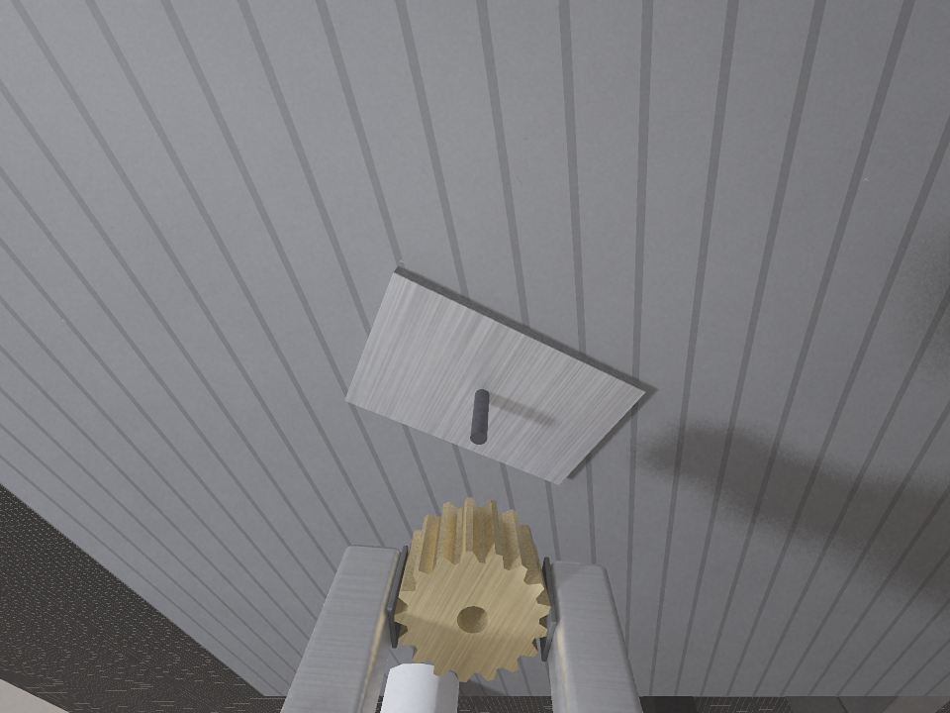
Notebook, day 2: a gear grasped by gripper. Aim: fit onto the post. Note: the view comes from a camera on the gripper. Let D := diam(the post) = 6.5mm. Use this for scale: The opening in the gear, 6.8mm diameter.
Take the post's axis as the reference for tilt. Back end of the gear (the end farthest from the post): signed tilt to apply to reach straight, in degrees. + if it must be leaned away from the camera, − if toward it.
20°
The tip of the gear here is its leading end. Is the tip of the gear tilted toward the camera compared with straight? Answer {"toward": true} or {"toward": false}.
{"toward": false}
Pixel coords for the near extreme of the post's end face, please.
(479, 432)
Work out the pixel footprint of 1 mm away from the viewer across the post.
1.9
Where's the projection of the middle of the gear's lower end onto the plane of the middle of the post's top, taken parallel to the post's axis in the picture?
(482, 424)
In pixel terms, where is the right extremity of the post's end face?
(487, 439)
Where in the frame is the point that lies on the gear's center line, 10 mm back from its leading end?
(473, 586)
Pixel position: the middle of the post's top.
(478, 438)
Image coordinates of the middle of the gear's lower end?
(472, 554)
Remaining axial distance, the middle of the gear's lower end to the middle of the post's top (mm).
49.6 mm
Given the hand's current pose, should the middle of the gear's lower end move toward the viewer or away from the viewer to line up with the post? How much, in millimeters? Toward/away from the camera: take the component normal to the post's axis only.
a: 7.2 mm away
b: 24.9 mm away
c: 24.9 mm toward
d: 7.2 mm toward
a
